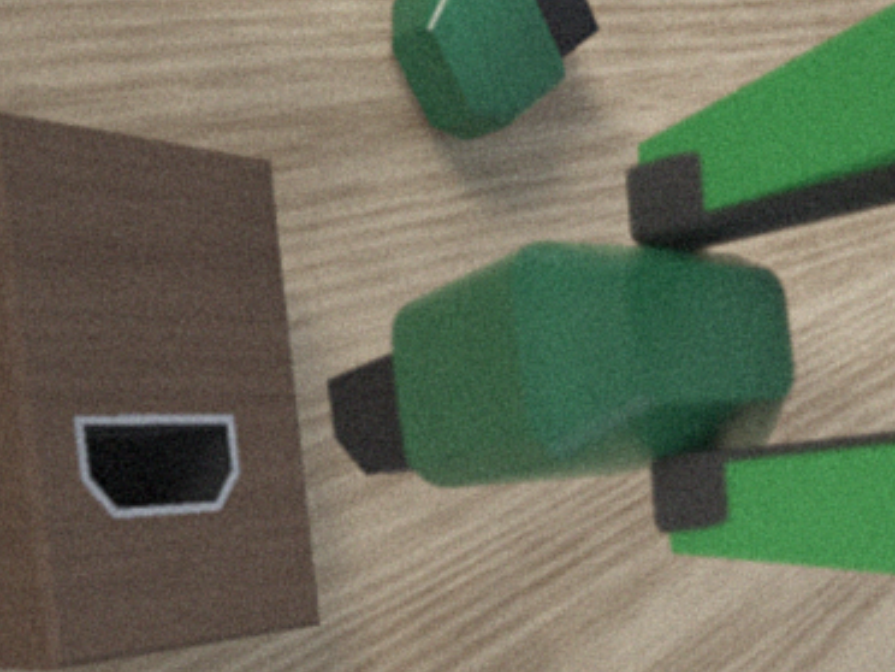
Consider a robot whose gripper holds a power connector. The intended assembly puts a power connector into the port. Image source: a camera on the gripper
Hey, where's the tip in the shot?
(417, 425)

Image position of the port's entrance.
(163, 464)

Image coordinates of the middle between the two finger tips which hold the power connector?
(666, 354)

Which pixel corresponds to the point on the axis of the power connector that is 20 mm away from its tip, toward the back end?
(545, 385)

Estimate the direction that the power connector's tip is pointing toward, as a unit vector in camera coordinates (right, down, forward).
[-0.62, 0.05, 0.79]

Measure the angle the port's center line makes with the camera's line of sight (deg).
32°

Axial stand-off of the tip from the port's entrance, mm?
41.3 mm

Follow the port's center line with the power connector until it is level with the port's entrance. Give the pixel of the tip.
(165, 464)

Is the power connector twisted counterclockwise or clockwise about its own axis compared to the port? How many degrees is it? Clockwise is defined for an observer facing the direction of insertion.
0°

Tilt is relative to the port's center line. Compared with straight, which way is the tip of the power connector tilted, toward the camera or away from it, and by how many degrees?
Away from the camera, 12°

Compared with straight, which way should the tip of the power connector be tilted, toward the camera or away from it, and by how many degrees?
Toward the camera, 12°

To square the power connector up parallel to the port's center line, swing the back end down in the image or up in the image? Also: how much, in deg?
Down, 4°

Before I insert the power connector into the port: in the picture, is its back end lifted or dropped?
Lifted

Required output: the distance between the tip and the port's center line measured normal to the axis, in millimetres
0.2 mm
